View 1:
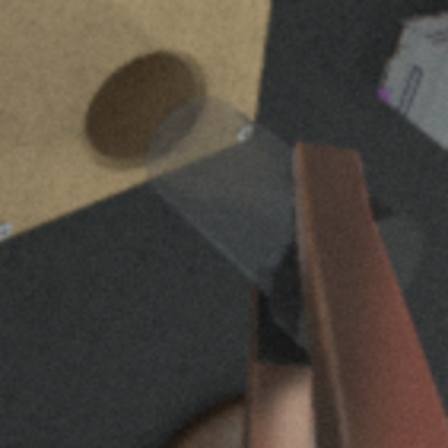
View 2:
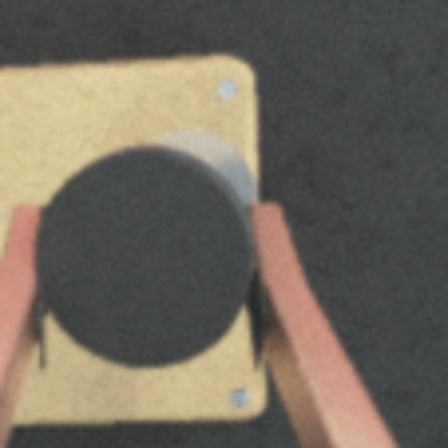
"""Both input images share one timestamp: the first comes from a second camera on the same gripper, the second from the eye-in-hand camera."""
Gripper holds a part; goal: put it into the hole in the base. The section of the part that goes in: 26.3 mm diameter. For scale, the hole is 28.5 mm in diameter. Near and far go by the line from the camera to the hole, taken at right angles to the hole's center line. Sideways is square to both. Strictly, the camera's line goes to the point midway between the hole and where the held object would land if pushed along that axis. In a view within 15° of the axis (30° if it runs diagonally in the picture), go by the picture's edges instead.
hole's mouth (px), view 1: [147, 112]
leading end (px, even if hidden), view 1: [190, 145]
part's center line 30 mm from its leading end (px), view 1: [270, 211]
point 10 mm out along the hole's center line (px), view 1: [171, 138]
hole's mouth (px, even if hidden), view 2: [147, 231]
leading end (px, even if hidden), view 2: [189, 194]
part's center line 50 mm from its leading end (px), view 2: [149, 250]
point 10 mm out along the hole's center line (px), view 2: [146, 241]
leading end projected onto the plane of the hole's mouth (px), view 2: [189, 189]
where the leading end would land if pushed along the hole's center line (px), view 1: [177, 131]
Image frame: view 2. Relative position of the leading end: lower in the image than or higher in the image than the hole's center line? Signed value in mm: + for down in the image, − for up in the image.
-8.9
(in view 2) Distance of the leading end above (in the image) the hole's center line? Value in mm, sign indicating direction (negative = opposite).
8.9
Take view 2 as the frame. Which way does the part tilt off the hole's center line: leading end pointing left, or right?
right
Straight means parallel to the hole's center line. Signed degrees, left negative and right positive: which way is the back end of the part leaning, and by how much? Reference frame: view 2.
-8°
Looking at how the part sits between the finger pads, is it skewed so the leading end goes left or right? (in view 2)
right
